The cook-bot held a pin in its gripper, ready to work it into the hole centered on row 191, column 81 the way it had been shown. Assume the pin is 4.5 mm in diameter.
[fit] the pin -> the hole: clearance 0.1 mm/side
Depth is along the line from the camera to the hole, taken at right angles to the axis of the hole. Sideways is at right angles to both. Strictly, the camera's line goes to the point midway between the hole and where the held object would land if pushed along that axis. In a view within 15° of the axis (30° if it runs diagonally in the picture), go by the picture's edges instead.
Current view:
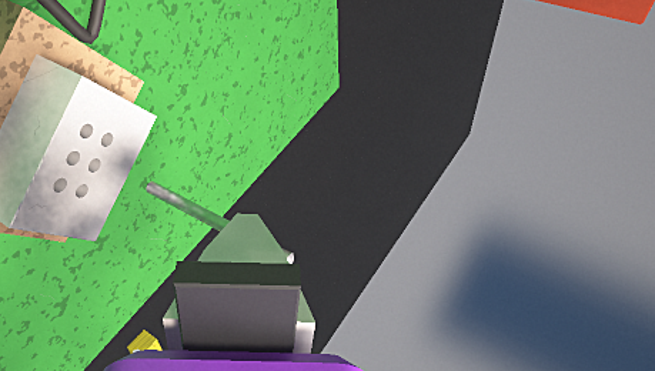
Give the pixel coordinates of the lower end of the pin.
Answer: (149, 186)
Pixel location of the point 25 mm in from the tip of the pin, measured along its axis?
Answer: (203, 215)
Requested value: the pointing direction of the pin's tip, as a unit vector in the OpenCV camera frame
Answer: [-0.82, -0.39, 0.42]
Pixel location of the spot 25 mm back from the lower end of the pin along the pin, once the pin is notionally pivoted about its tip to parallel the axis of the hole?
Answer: (201, 216)
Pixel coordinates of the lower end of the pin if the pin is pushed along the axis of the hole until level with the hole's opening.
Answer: (136, 179)
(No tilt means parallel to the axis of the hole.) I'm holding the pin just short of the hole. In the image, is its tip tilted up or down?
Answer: Down
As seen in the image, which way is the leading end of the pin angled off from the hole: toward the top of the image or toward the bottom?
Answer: bottom
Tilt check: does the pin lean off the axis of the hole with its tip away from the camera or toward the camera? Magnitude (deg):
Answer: 1 degree toward
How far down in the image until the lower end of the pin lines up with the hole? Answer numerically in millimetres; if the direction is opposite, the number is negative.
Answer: 12.9
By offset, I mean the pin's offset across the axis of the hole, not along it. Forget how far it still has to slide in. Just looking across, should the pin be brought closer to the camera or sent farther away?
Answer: closer
